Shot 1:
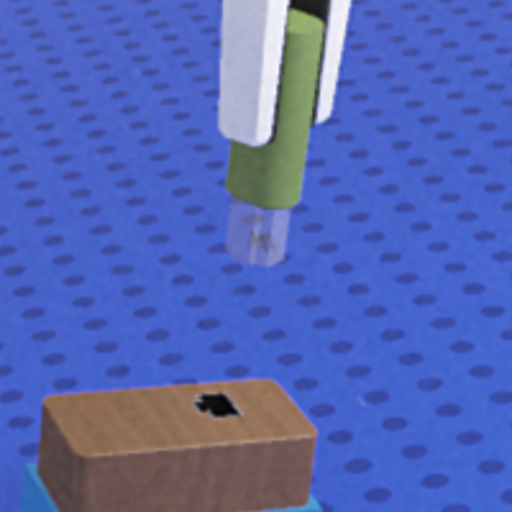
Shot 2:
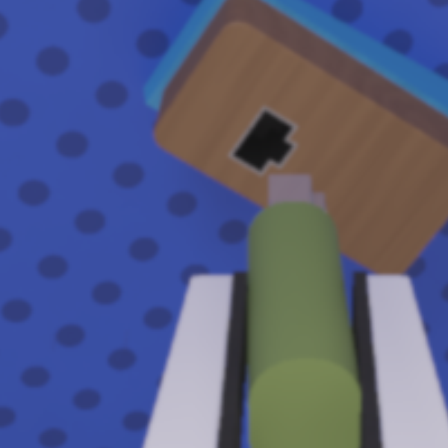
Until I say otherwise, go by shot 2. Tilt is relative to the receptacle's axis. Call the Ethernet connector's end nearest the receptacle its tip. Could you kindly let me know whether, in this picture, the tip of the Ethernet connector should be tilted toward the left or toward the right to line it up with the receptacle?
The tip should be tilted toward the right.
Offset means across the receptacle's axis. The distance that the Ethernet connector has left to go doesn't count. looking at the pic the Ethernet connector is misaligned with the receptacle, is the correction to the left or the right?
to the left
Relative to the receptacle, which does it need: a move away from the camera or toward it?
away
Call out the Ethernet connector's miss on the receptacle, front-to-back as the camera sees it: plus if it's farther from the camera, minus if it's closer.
-9 mm
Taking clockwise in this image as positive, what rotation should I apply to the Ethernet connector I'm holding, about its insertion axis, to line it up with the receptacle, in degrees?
+33.9°
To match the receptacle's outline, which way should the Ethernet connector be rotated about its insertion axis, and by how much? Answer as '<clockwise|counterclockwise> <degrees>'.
clockwise 33.9
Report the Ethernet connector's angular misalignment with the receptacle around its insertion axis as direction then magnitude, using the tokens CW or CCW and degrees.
CCW 33.9
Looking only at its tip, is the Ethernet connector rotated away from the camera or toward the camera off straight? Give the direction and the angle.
Away from the camera, 2.6°
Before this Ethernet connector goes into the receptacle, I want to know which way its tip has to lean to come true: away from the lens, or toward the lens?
Toward the lens
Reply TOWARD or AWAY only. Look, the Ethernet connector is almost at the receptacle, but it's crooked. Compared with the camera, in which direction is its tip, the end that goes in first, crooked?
AWAY
